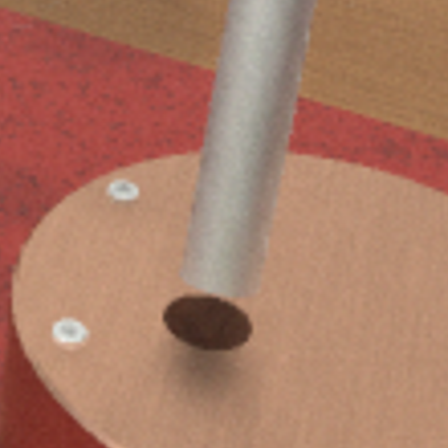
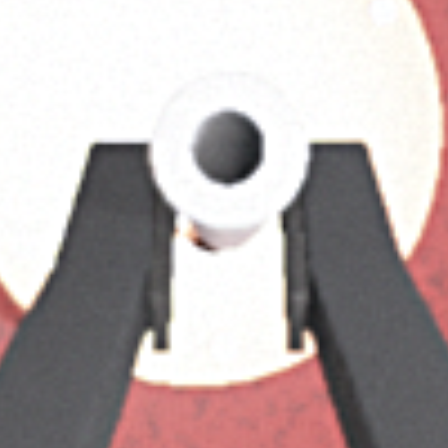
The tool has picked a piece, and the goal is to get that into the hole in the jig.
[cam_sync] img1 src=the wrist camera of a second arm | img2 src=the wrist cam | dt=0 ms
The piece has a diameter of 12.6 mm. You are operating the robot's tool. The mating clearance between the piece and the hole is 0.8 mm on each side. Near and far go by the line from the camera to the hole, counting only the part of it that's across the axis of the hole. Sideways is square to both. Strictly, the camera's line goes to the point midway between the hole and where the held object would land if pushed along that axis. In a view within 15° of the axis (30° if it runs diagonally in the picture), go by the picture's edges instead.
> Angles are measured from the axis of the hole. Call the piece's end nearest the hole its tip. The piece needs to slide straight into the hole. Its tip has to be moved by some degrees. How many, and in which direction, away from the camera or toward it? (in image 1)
18 degrees, away from the camera.
